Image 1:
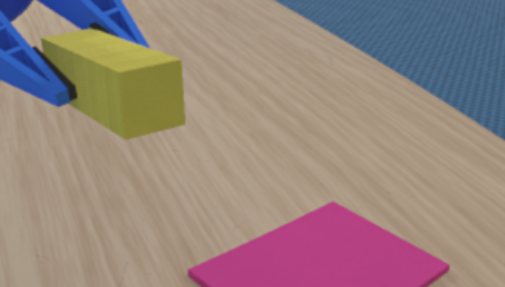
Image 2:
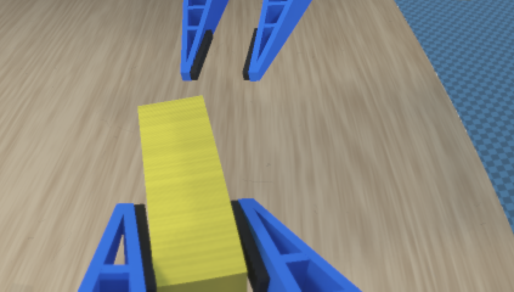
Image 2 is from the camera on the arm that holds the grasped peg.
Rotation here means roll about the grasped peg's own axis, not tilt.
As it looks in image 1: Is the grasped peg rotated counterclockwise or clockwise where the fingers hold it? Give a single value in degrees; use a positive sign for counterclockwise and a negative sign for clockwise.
-11
